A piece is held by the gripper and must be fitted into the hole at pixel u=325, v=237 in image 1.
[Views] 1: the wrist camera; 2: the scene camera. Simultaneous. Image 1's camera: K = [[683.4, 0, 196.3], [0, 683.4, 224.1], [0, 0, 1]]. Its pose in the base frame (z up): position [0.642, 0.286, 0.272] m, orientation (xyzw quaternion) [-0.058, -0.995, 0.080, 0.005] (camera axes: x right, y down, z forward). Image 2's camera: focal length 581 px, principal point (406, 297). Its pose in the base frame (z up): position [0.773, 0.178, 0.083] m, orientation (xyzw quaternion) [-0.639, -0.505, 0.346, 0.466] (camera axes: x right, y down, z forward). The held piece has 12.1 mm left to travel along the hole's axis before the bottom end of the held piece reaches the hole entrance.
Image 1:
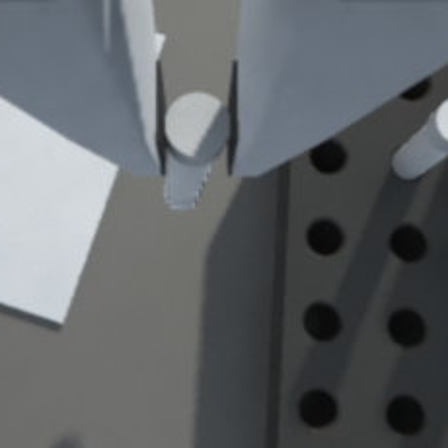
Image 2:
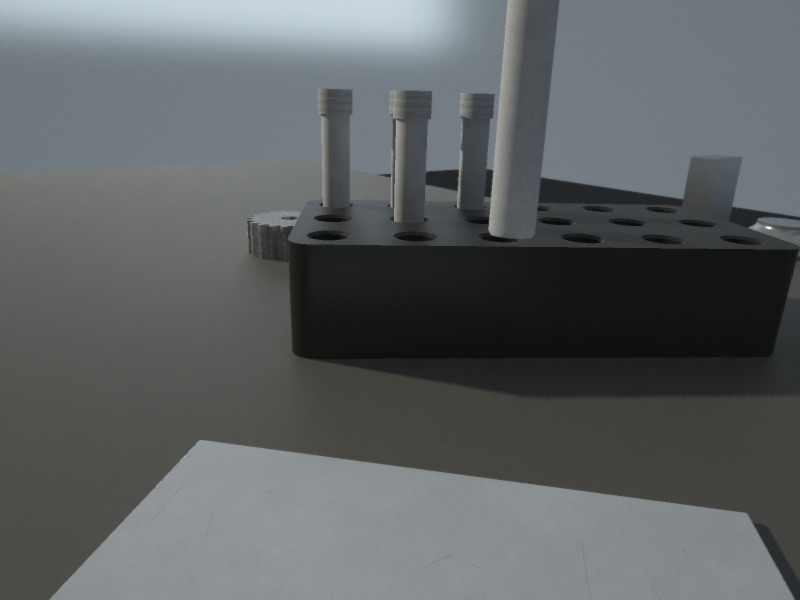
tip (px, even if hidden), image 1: (181, 194)
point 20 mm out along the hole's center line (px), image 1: (337, 228)
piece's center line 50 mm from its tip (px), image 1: (189, 160)
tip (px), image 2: (511, 235)
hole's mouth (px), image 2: (499, 237)
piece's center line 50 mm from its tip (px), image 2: (531, 18)
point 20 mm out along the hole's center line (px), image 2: (504, 177)
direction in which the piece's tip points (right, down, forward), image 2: [-0.05, 0.96, 0.26]
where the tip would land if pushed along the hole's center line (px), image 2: (507, 281)
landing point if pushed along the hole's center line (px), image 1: (182, 201)
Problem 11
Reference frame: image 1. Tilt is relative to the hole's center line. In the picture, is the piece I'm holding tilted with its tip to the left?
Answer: Yes
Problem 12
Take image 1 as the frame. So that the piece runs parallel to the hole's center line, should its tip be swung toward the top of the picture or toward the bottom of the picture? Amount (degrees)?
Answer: down, 1.6°
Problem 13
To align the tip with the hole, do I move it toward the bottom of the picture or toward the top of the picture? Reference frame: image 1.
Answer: down
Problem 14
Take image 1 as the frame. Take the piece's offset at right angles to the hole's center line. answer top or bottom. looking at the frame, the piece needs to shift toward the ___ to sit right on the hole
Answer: bottom
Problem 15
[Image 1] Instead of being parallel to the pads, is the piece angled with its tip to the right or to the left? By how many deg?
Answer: left, 3.6°
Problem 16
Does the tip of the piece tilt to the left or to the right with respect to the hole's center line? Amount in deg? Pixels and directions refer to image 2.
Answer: left, 0.4°
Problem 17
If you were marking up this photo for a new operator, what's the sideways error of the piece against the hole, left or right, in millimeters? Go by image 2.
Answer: Right, 3.2 mm
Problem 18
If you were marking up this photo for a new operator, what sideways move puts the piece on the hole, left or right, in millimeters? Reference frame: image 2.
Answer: Left, 3.2 mm
